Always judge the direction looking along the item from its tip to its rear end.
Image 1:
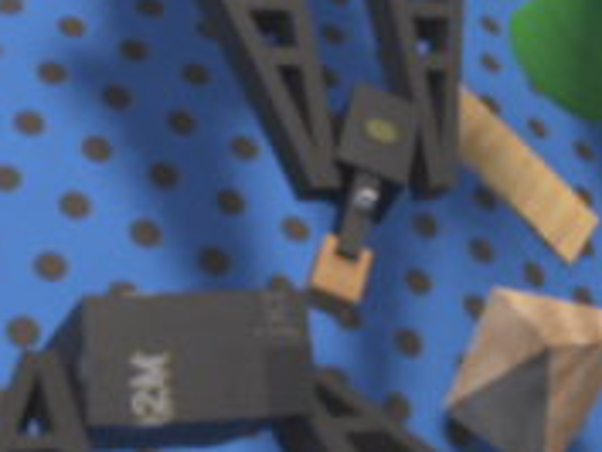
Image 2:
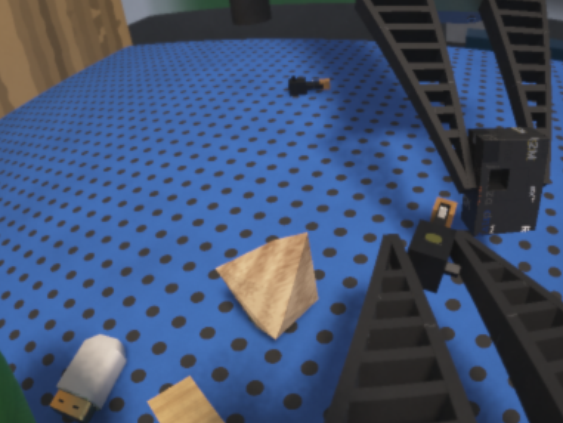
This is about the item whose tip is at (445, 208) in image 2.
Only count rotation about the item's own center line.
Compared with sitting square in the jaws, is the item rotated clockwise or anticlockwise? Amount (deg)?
5 degrees anticlockwise
